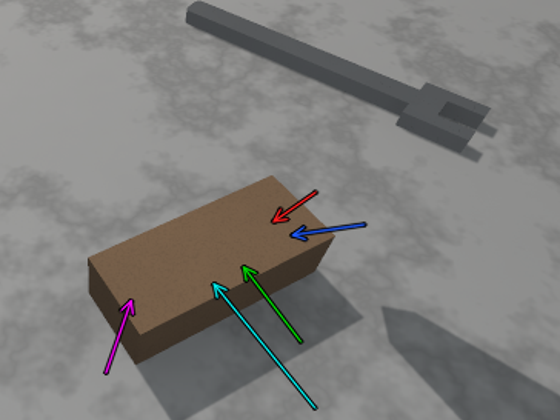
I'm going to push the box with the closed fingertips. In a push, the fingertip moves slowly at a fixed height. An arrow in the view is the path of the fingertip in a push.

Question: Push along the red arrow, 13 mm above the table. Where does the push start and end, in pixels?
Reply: From [315, 192] to [274, 221]

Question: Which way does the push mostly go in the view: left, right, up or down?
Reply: left

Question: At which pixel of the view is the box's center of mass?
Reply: [207, 265]

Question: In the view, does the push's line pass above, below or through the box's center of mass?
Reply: Through it

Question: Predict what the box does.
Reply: It slides along with almost no turn.
